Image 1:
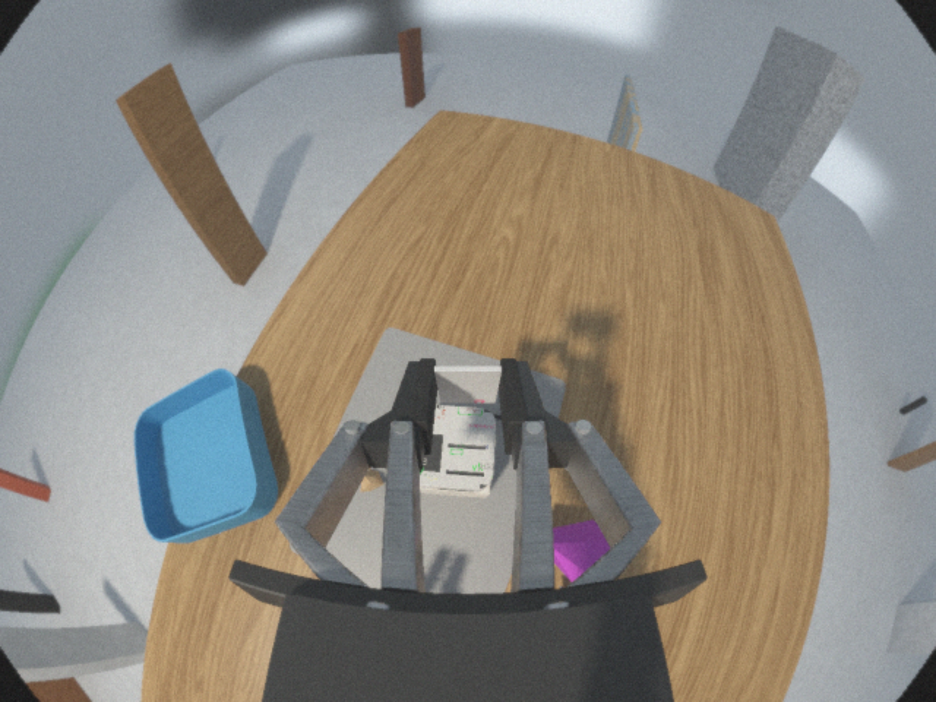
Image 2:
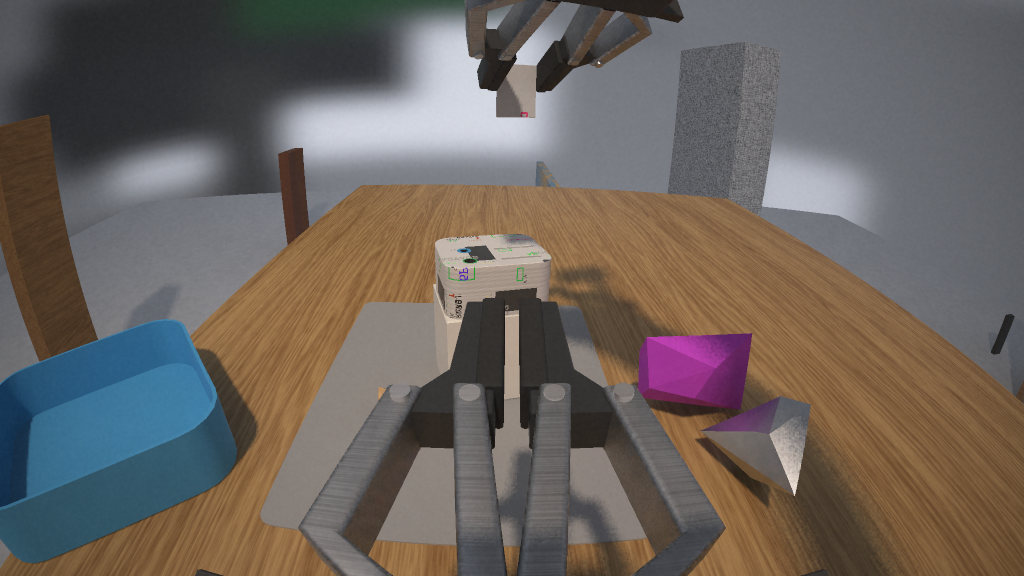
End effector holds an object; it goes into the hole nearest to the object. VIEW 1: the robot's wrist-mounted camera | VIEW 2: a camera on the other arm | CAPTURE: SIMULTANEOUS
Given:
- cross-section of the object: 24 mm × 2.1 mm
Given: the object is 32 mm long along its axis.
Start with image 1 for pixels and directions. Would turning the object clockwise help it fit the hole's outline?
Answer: Yes.

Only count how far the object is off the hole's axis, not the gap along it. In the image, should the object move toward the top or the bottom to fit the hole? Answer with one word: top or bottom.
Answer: bottom
